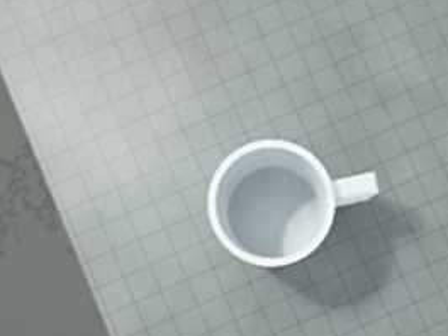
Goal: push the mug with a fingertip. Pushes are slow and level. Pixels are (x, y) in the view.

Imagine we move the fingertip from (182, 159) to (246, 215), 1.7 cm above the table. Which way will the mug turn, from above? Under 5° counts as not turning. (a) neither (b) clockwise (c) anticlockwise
c
